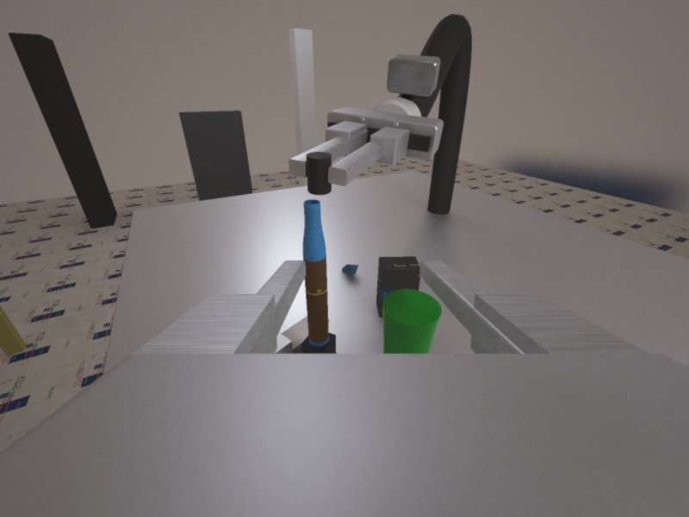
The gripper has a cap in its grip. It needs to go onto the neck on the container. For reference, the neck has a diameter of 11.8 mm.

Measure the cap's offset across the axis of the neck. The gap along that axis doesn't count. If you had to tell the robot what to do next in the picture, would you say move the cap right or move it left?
I'd say move it left.

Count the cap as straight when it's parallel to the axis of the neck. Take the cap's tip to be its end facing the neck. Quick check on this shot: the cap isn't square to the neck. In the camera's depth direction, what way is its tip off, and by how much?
Away from the camera, 5°
